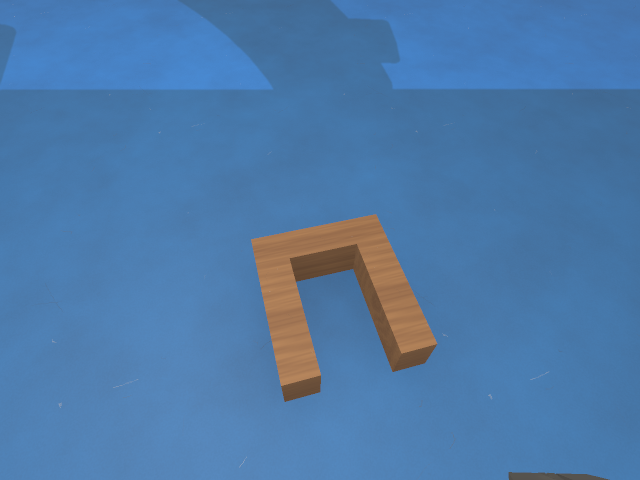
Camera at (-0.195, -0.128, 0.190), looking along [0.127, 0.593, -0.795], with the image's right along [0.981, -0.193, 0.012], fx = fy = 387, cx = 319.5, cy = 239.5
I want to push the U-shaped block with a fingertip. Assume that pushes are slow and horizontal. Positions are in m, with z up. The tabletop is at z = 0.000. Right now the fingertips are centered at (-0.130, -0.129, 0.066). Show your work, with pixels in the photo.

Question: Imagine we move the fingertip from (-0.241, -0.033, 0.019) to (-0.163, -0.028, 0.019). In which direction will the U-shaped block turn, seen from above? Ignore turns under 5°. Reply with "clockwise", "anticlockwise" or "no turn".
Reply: Center of mass: (331, 289)
Path: (183, 316) to (337, 281)
The line of the push goes through the center of mass.
That leaves almost no lever to turn it.
Answer: no turn
